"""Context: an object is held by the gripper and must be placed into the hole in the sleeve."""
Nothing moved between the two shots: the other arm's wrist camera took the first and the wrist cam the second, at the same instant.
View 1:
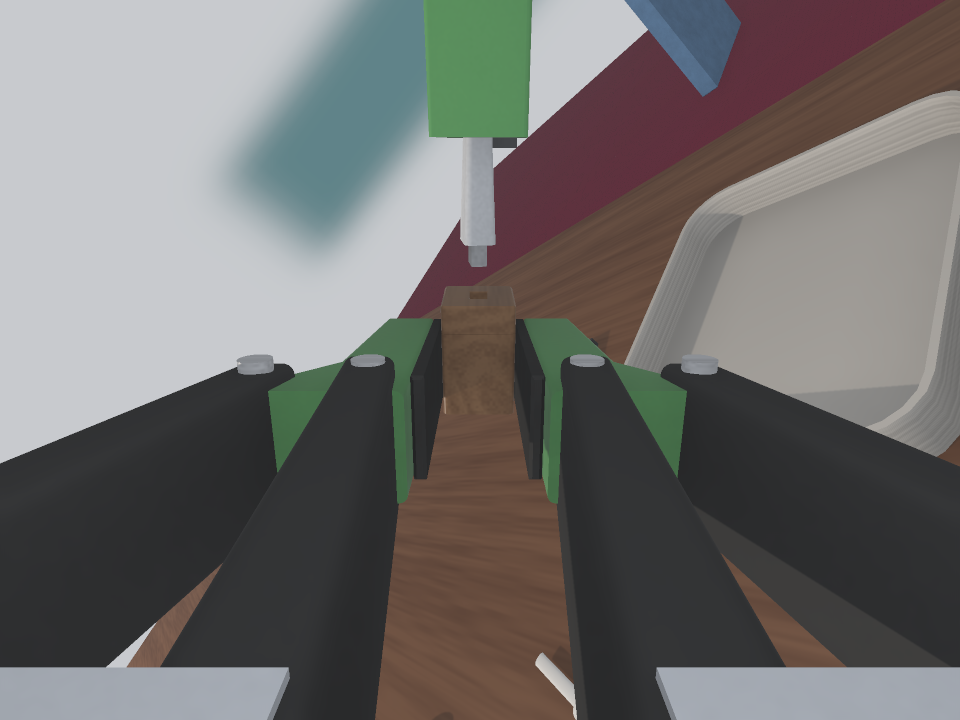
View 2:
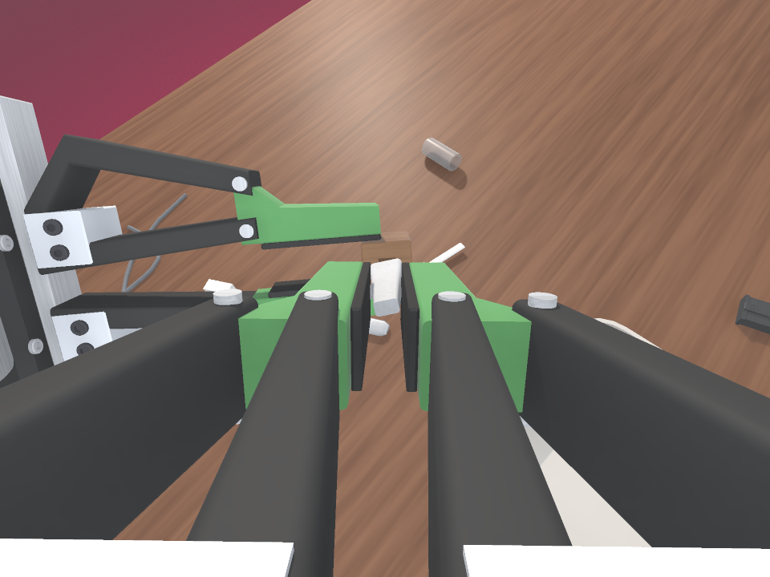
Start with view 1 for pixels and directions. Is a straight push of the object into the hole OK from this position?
Not yet. Roll the object 8° clockwise, as seen from its tail end. Then guide it straight in.
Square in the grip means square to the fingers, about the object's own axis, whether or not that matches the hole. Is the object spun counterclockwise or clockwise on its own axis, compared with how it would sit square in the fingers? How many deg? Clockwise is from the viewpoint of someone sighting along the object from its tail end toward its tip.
Counterclockwise, 13°
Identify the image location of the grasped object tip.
x=477, y=264
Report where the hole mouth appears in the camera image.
x=478, y=295
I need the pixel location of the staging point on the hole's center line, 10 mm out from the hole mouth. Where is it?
x=478, y=248
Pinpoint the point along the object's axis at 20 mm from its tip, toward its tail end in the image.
x=477, y=161
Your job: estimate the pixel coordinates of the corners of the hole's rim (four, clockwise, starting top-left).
x=469, y=291, x=487, y=291, x=487, y=299, x=469, y=299
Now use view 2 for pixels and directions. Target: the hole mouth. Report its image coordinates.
x=387, y=263
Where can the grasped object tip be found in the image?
x=387, y=267
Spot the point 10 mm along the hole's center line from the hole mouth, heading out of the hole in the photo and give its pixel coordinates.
x=387, y=270
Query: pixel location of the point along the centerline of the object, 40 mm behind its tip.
x=386, y=303
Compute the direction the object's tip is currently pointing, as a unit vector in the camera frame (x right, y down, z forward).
[0.01, -0.26, 0.97]
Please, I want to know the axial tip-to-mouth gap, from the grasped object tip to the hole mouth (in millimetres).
6.6 mm
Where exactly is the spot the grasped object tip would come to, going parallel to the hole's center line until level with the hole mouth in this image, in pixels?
x=387, y=263
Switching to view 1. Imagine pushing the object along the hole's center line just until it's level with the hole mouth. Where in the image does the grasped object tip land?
x=477, y=295
